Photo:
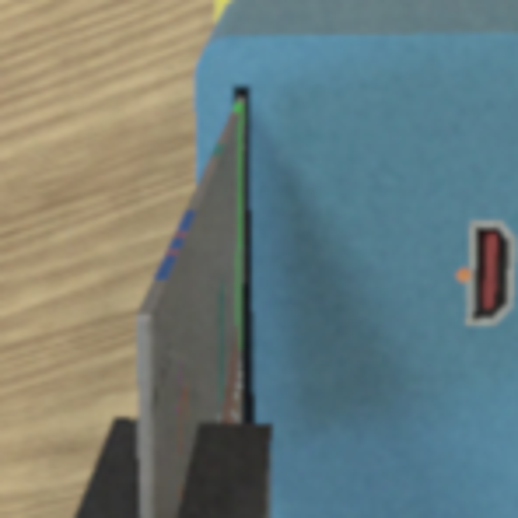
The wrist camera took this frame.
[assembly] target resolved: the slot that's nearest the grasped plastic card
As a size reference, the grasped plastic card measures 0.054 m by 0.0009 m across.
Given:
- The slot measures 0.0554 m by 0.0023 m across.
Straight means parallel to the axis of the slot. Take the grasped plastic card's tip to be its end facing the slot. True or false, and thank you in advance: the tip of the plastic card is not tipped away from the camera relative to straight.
False

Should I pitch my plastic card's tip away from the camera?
No.
